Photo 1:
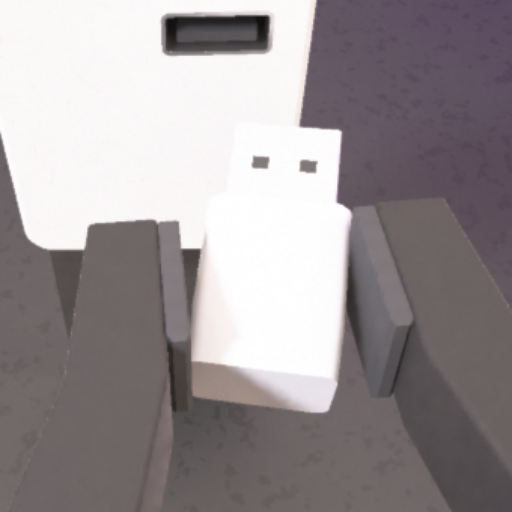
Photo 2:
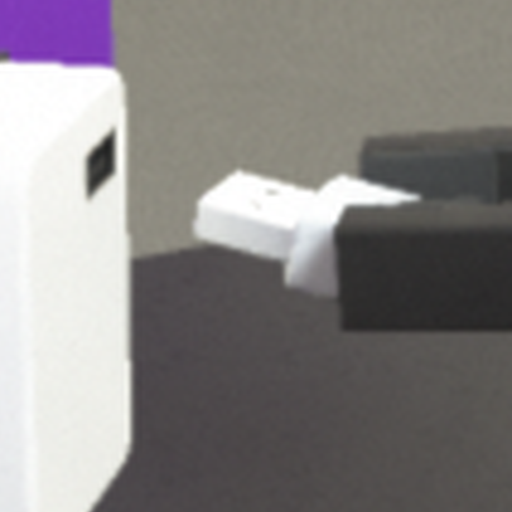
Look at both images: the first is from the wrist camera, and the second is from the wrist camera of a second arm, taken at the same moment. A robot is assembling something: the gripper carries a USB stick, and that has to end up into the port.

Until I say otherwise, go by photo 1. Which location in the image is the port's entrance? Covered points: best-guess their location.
(217, 33)
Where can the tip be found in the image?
(287, 138)
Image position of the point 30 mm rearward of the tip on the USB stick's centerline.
(260, 370)
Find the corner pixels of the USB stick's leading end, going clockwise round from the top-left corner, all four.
(236, 121), (342, 129), (336, 154), (235, 146)
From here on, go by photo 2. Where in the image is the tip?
(215, 204)
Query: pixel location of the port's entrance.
(101, 163)
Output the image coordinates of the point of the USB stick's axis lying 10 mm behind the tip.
(295, 226)
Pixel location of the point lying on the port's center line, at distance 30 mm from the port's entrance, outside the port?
(362, 179)
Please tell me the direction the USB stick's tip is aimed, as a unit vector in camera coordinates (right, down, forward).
[-0.93, -0.27, 0.26]
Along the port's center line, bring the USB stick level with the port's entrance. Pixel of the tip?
(120, 198)
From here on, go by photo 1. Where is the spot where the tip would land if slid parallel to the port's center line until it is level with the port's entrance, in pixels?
(280, 77)
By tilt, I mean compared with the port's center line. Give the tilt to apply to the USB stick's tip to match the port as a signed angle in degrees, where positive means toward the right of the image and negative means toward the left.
-9°
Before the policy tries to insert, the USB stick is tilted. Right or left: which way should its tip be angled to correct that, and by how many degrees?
Left, 9 degrees
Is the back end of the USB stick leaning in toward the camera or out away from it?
away
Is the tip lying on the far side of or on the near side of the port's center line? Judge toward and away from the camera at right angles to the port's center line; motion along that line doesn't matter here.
far side
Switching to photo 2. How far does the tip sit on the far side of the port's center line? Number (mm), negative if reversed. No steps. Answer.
+10
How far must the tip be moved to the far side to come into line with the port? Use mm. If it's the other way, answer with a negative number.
-10
